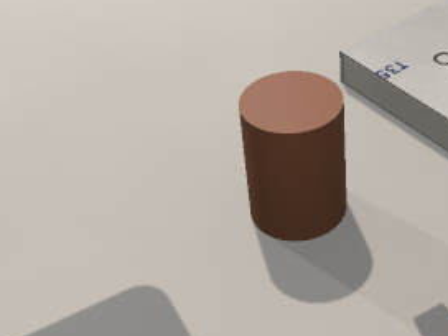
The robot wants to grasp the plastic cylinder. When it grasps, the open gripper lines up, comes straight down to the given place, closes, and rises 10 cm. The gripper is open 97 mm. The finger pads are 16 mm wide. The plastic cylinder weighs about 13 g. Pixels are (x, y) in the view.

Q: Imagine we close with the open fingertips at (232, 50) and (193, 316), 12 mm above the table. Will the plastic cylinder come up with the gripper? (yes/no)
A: no
